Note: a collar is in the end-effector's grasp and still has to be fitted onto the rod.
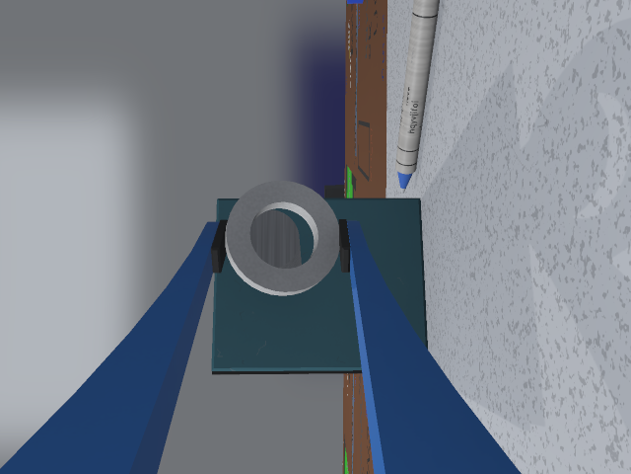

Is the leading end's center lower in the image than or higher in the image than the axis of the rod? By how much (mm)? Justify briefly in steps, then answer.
Leading end at (281, 240), rod at (268, 239)
Gap along the axis ≈ 8.0 mm
Pushed straight on, it lands at (282, 246)
Its miss has a component of 7.6 px toward the bottom of the picture
Scale that way ≈ 3.48 px/mm
Offset = 7.6 / 3.48 = 2.2 mm
So: Lower, 2.2 mm

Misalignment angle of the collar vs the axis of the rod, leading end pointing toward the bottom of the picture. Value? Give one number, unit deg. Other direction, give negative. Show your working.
Leading end at (281, 240)
10 mm back along its center line: (288, 229)
If it were straight, that would be at (279, 231)
The difference has a component of 2.0 px toward the top of the picture
At about 3.86 px/mm, that's 2.0 / 3.86 = 0.5 mm
Its rear end leans asin(0.5 / 10) = 3° that way, so its leading end points toward the bottom of the picture
So: 3

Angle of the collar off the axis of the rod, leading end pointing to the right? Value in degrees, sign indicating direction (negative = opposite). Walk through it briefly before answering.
Leading end at (281, 240)
10 mm back along its center line: (288, 229)
If it were straight, that would be at (279, 231)
The difference has a component of 8.6 px to the right
At about 3.97 px/mm, that's 8.6 / 3.97 = 2.2 mm
Its rear end leans asin(2.2 / 10) = 13° that way, so its leading end points to the left
So: -13
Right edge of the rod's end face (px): (299, 239)
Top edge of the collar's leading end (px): (281, 187)
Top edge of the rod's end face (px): (269, 209)
